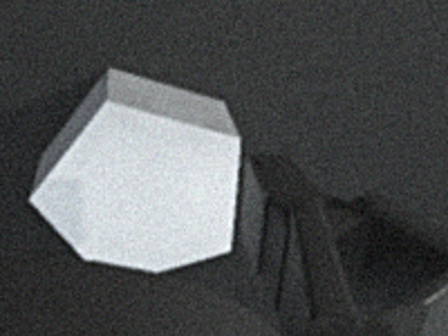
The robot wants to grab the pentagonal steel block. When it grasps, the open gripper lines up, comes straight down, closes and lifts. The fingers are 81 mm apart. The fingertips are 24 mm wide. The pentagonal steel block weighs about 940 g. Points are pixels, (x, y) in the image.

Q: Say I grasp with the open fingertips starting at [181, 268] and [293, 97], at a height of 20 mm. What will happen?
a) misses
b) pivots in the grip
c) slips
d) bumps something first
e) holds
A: c
